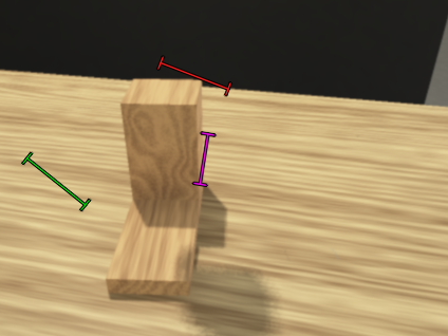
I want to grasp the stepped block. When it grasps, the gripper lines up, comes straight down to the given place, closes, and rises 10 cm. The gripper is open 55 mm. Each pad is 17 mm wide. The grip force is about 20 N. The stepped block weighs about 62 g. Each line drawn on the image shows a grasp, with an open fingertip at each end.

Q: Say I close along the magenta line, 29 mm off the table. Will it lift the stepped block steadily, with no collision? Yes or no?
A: Yes
